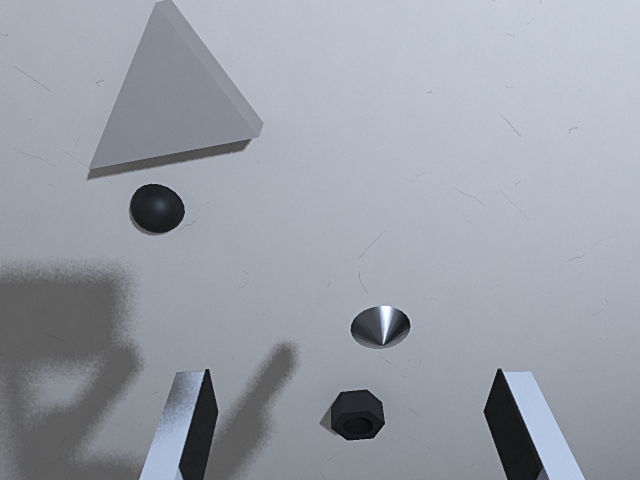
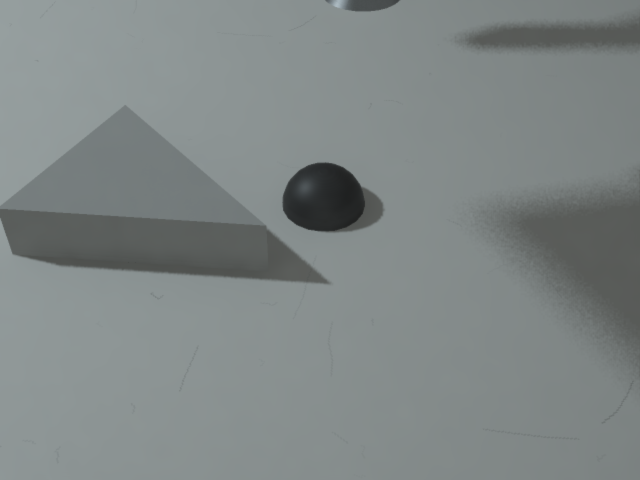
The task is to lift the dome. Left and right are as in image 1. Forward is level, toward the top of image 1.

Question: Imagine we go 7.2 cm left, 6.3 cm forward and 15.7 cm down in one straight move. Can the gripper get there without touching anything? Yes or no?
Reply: No
